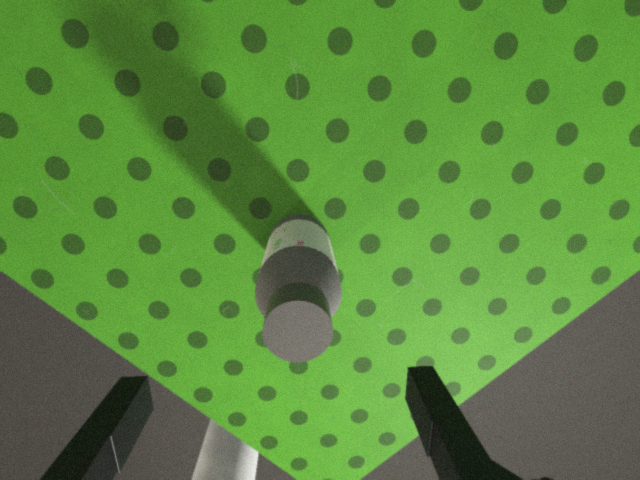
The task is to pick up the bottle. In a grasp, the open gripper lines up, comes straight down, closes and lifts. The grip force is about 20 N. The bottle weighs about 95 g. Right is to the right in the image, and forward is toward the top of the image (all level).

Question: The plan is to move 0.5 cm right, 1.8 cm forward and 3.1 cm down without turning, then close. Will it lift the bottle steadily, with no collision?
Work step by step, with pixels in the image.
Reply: Open fingertips: [183, 311] and [400, 305]
Their height above the table: 8.9 cm
Way in: clear.
The fingers overlap it by 2.2 cm from their tips.
Width at the pads: 3.1 cm
Once gripped, the pads press on it about 25° from head-on.
Weight: about 95 g
Center of mass: [299, 271], 0.1 cm horizontally from the middle of where it's gripped
The pads can hold that.
Answer: Yes

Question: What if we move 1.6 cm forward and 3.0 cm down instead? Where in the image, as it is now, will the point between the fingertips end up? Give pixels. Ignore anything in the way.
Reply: [283, 312]

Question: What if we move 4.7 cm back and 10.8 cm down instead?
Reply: [291, 336]

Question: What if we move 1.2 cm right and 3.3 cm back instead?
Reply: [311, 452]

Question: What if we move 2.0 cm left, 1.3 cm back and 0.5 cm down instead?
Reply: [233, 406]
